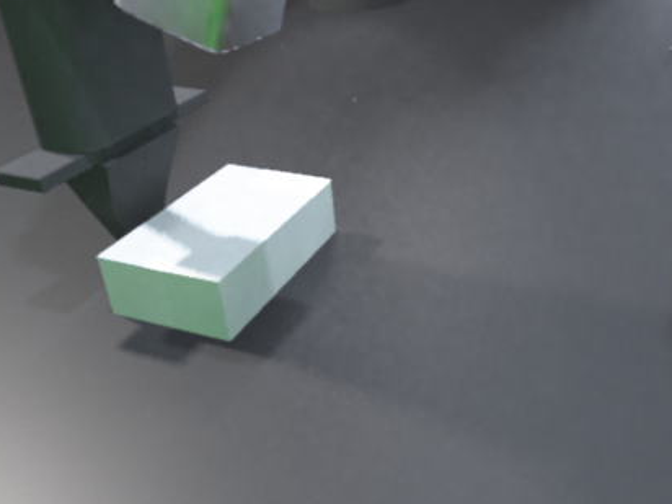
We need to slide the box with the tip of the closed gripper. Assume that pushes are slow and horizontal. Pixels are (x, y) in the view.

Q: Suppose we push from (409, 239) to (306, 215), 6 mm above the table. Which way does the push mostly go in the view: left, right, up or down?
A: left

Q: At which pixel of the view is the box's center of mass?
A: (229, 242)

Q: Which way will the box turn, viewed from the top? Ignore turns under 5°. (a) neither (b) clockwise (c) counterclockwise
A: c
